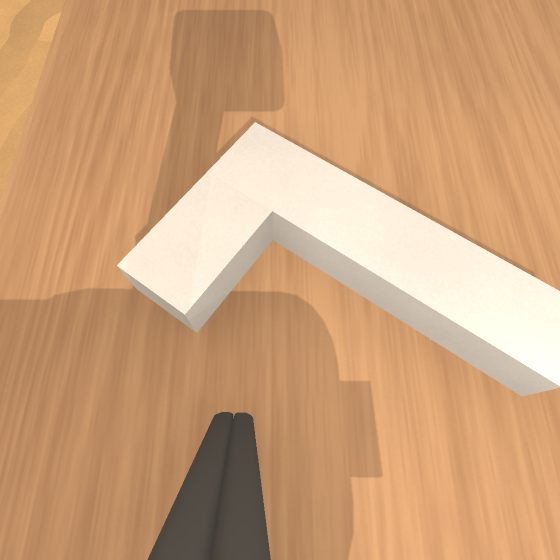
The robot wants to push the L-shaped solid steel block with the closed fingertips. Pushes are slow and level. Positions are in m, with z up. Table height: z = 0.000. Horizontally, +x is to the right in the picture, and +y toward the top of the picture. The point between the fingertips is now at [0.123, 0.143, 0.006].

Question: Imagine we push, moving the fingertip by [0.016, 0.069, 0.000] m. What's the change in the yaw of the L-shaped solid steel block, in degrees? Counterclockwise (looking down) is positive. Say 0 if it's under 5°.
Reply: -19

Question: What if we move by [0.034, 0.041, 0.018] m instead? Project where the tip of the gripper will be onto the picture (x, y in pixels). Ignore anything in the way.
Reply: [381, 233]

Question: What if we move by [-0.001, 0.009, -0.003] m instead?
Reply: [232, 387]
